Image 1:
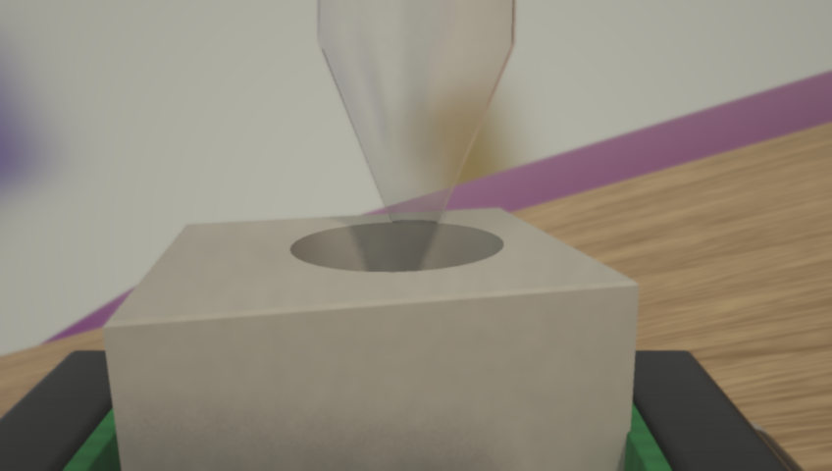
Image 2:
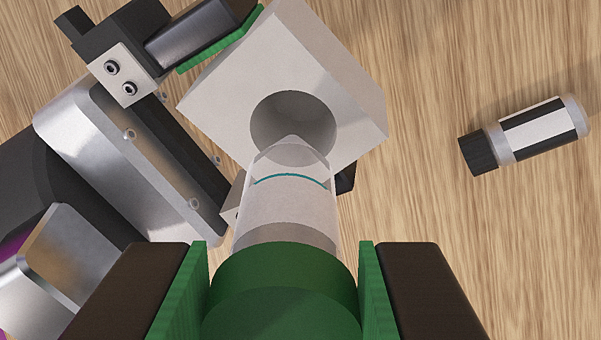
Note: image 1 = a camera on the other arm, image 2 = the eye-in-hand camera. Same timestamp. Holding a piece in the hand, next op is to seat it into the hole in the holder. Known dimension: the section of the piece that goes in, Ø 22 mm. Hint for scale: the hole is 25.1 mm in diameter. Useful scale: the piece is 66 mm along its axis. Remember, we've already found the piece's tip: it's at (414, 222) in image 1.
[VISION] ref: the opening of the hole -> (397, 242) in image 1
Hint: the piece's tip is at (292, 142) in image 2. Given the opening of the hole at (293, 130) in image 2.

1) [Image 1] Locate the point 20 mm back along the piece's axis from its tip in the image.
(416, 44)
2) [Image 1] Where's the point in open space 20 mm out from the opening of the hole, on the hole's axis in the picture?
(393, 69)
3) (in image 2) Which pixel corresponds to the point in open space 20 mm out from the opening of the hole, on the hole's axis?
(283, 169)
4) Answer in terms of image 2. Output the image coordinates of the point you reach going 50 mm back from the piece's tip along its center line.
(285, 270)
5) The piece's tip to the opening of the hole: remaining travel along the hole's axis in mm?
2.7 mm
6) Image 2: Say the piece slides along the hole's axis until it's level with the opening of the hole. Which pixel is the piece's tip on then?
(293, 138)
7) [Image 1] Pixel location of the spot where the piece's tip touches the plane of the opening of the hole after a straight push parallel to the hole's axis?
(415, 245)
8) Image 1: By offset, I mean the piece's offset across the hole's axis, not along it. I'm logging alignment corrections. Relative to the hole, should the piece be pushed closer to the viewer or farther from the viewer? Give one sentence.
It should be pushed farther from the viewer.
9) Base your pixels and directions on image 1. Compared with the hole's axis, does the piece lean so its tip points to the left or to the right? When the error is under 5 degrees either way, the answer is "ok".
ok
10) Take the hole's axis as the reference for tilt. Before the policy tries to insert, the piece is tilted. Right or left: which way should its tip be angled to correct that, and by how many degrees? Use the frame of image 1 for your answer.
Right, 1.7 degrees
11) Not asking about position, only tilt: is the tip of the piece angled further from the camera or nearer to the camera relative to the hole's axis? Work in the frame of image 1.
Nearer
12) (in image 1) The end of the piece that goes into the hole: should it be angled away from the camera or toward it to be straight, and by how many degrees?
Away from the camera, 5.2°
